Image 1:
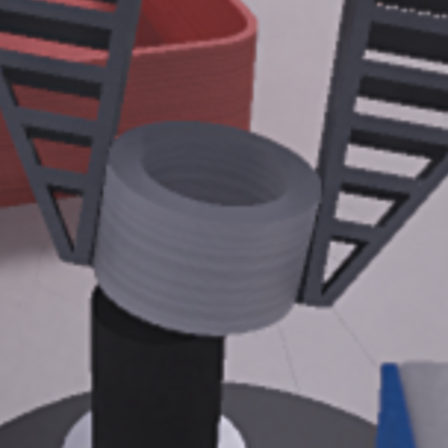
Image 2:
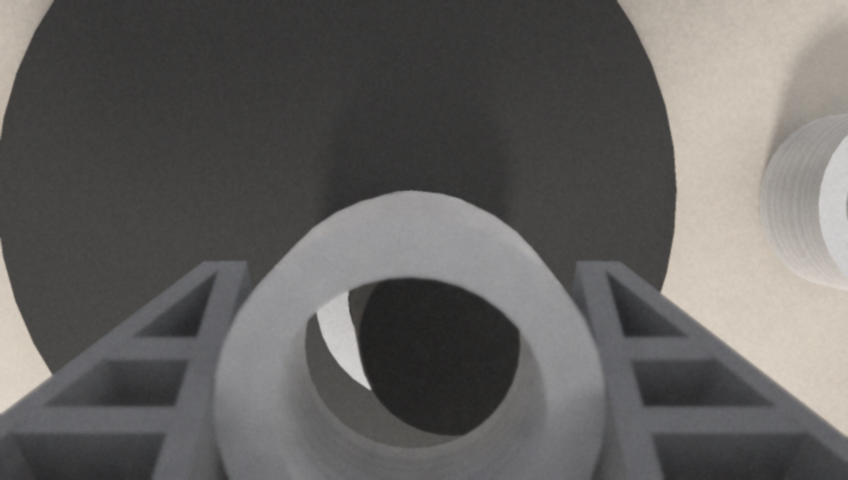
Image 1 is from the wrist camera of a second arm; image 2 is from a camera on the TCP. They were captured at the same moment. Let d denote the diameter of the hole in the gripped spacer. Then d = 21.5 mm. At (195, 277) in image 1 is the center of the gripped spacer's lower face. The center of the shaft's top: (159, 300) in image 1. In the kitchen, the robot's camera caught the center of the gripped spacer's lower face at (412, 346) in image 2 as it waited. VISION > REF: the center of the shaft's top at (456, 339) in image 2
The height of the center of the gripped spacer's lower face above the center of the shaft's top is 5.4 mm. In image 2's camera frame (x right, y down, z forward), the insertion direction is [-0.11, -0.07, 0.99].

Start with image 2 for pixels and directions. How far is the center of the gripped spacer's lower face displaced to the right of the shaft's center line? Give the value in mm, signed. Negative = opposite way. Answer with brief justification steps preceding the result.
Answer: Leading end at (412, 346), shaft at (456, 339)
Gap along the axis ≈ 5.4 mm
Pushed straight on, it lands at (407, 336)
Its miss has a component of 48.9 px to the left
Scale that way ≈ 9.32 px/mm
Offset = 48.9 / 9.32 = 5.2 mm
Final answer: -5.2
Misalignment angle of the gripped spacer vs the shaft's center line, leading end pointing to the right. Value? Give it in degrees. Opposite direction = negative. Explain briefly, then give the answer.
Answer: Leading end at (412, 346)
10 mm back along its center line: (411, 378)
If it were straight, that would be at (424, 368)
The difference has a component of 12.9 px to the left
At about 11.32 px/mm, that's 12.9 / 11.32 = 1.1 mm
Its rear end leans asin(1.1 / 10) = 6° that way, so its leading end points to the right
Final answer: +6
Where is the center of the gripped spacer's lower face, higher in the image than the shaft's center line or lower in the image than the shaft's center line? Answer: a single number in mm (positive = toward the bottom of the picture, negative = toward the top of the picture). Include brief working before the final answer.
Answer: Leading end at (412, 346), shaft at (456, 339)
Gap along the axis ≈ 5.4 mm
Pushed straight on, it lands at (407, 336)
Its miss has a component of 4.8 px toward the top of the picture
Scale that way ≈ 9.29 px/mm
Offset = 4.8 / 9.29 = 0.5 mm
Final answer: -0.5
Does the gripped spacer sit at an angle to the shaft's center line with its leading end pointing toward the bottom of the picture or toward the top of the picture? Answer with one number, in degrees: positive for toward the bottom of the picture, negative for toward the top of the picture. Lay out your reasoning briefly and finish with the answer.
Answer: Leading end at (412, 346)
10 mm back along its center line: (411, 378)
If it were straight, that would be at (424, 368)
The difference has a component of 9.6 px toward the bottom of the picture
At about 11.22 px/mm, that's 9.6 / 11.22 = 0.9 mm
Its rear end leans asin(0.9 / 10) = 5° that way, so its leading end points toward the top of the picture
Final answer: -5
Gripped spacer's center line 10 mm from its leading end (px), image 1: (206, 218)
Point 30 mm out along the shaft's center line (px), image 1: (164, 127)
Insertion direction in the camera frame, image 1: [-0.04, 0.82, 0.57]
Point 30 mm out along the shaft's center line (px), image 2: (520, 419)
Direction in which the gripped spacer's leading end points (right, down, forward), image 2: [0.00, -0.16, 0.99]
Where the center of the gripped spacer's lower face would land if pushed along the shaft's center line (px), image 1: (193, 305)
